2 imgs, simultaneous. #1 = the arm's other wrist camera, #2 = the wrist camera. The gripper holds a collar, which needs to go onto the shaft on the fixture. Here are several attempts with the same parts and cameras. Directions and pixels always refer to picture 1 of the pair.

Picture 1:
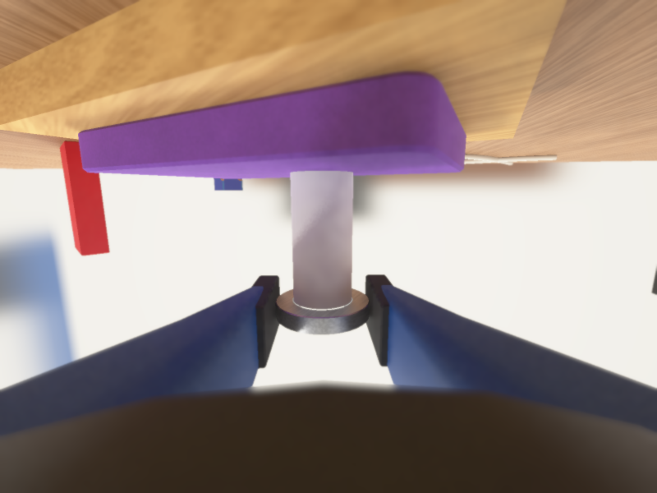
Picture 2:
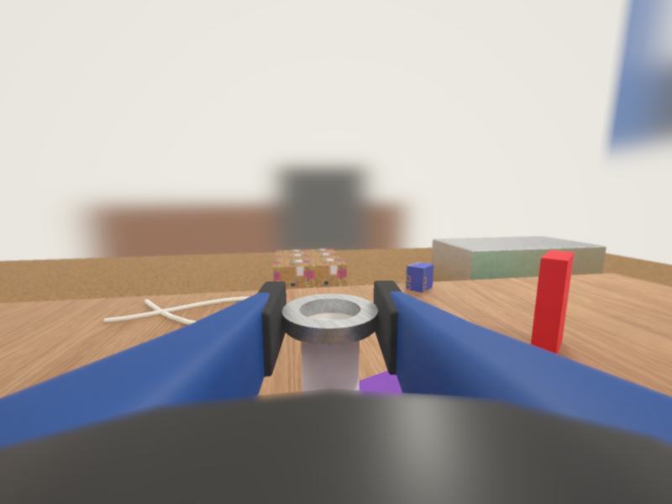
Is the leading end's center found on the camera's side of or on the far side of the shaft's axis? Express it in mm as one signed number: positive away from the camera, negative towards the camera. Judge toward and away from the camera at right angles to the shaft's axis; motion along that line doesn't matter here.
0.0
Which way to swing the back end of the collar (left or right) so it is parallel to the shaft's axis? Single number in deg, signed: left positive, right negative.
0.0
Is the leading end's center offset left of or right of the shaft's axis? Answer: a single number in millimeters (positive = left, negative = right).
0.0
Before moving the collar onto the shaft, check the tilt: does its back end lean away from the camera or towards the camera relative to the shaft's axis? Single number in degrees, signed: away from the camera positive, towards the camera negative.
0.0
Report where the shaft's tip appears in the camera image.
(322, 298)
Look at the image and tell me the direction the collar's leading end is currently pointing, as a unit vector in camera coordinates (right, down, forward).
[0.00, -0.98, -0.18]

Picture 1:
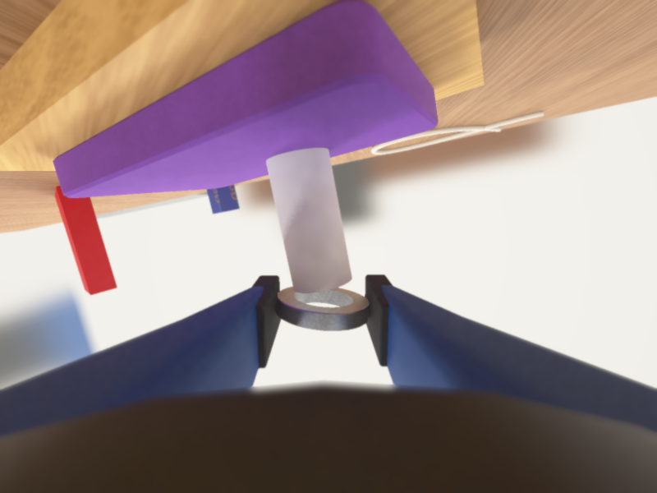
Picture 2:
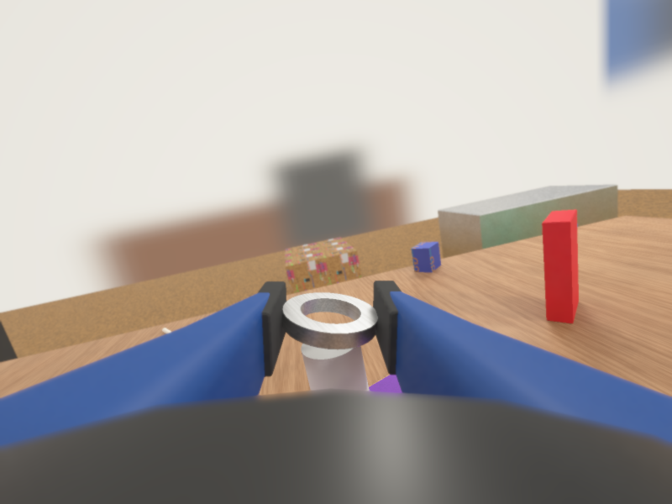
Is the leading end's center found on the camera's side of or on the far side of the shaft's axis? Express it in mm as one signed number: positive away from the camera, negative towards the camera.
+2.0
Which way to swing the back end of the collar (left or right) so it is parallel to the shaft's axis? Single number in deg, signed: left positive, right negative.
-16.3
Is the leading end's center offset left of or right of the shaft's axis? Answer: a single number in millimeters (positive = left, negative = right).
+0.8
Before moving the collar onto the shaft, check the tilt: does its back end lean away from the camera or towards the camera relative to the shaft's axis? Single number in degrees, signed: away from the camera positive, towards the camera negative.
-0.1
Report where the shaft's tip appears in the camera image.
(322, 282)
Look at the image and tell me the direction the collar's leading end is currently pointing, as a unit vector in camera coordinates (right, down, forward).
[0.09, -0.99, -0.12]

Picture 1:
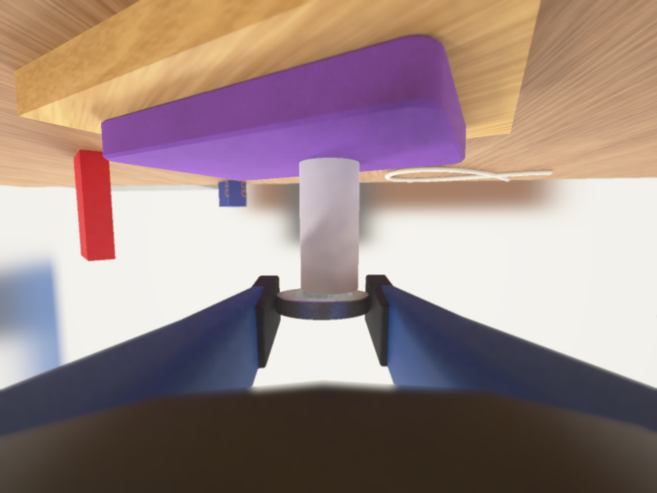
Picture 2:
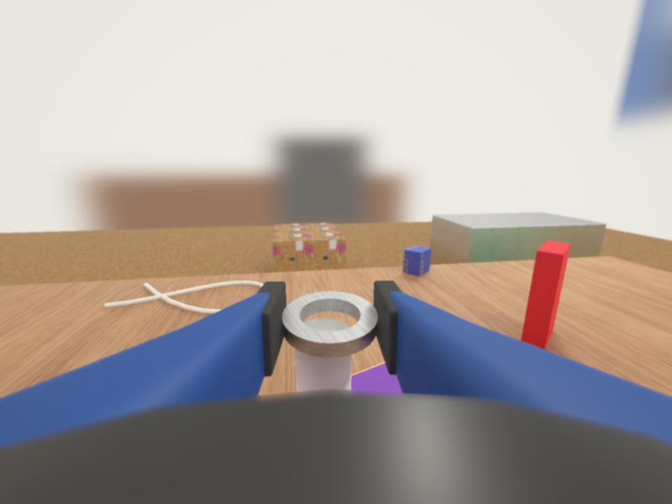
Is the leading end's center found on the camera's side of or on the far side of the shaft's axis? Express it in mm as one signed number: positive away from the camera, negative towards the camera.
-0.8
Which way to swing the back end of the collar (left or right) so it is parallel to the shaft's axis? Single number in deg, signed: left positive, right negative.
-0.1
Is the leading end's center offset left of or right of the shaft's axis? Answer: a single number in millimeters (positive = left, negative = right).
+2.5
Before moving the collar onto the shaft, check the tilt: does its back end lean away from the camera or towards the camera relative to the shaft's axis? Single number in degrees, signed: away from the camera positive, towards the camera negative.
-5.3
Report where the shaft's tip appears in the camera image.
(329, 287)
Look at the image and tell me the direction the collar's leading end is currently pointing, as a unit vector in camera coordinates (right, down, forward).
[0.00, -1.00, 0.00]

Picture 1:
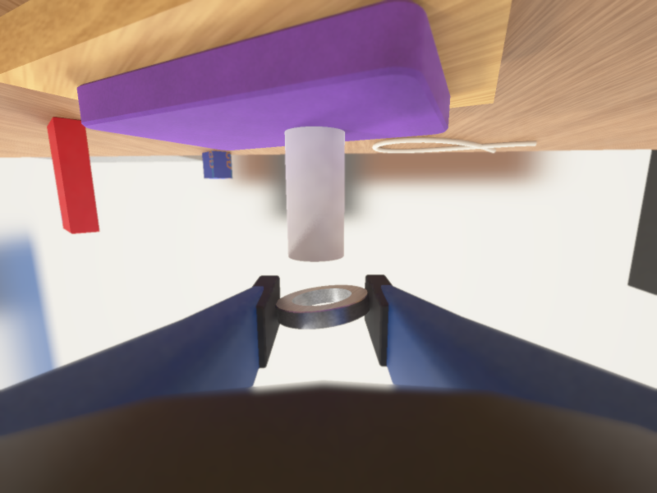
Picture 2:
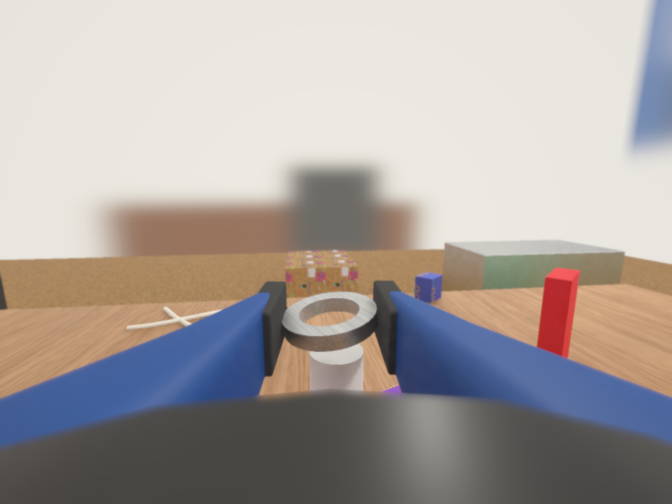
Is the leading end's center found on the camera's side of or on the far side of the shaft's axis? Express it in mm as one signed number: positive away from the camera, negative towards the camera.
-7.5
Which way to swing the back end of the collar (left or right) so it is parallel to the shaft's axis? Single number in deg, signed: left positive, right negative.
+6.7
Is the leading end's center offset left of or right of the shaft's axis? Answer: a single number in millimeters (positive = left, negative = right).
-2.0
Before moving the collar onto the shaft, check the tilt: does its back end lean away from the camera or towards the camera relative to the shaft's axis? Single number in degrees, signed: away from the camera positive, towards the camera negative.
-4.8
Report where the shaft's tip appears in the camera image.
(316, 255)
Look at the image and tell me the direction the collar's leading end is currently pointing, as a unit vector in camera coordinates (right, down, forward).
[-0.12, -0.99, -0.10]

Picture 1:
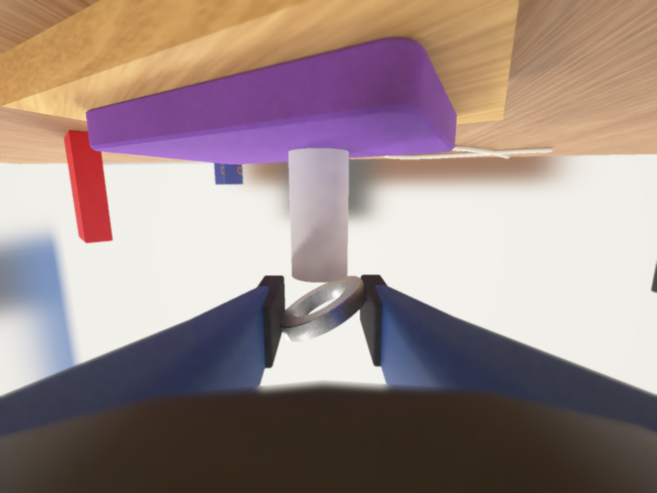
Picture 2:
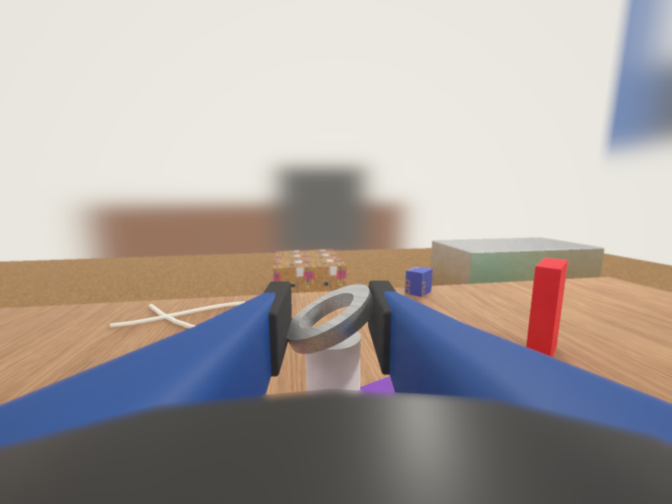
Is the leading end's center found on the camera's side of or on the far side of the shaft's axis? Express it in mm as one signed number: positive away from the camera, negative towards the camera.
-5.8
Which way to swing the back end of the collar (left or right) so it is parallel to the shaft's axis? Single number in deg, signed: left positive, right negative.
+27.0
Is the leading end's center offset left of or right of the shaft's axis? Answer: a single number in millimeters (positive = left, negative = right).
+0.3
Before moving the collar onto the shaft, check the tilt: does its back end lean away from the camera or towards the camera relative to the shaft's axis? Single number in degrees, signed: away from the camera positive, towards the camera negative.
-1.5
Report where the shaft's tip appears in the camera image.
(319, 274)
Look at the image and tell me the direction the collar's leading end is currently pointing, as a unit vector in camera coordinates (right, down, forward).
[-0.46, -0.88, -0.15]
